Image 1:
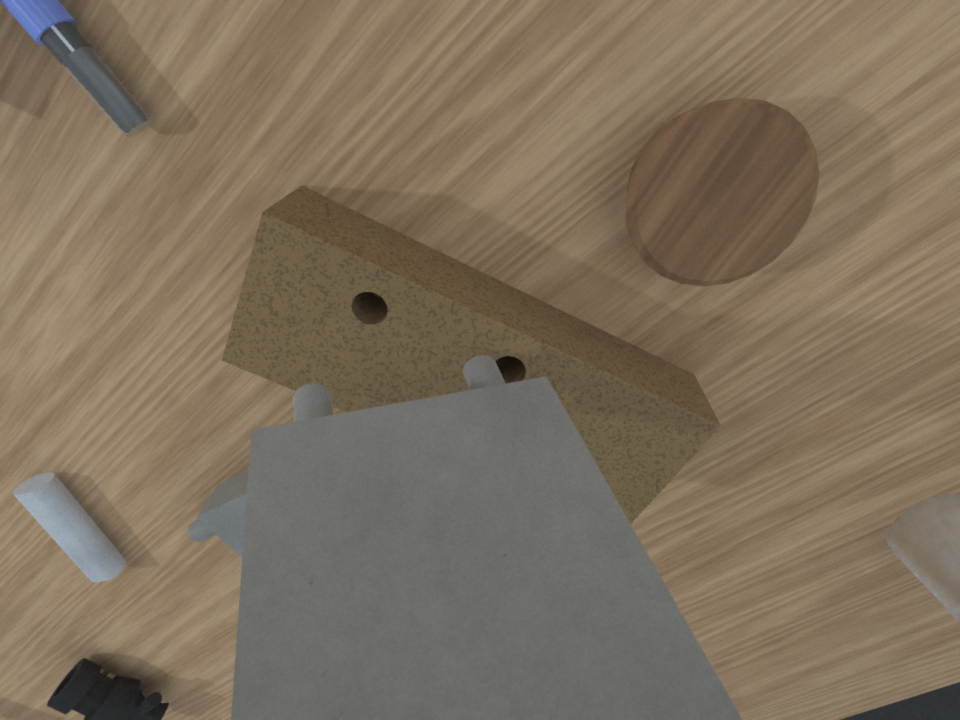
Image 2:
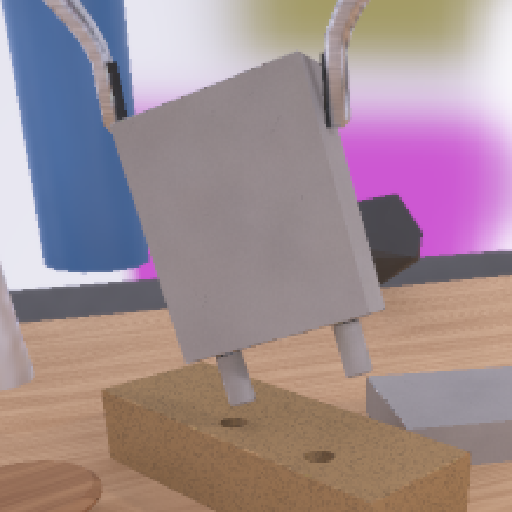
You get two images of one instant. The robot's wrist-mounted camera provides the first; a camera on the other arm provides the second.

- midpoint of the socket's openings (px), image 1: (440,340)
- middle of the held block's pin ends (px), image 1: (398,381)
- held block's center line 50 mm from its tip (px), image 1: (445,575)
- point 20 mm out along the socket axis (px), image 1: (429,383)
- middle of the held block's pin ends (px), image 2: (300,389)
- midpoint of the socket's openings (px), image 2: (274,438)
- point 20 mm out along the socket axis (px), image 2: (271,376)
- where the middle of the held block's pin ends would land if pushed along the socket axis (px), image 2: (301,439)
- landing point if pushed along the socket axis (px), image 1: (410,347)
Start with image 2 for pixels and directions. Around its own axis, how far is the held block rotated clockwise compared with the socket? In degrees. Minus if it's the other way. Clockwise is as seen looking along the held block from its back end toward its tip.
-26.5
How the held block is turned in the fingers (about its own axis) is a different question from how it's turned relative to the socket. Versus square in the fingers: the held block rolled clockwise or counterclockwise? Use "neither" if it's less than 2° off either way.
neither
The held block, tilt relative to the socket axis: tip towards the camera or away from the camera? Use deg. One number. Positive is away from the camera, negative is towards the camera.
-15.0
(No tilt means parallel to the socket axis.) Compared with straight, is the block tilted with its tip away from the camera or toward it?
It's tilted with its tip toward the camera.
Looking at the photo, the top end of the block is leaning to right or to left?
left
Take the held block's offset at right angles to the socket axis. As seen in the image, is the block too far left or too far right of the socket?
Too far right
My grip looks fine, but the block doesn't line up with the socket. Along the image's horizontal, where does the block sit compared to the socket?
To the right of it.
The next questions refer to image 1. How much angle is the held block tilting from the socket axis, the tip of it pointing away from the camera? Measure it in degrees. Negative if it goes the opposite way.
-2.0
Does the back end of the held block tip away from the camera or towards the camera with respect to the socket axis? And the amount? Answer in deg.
away, 2.0°
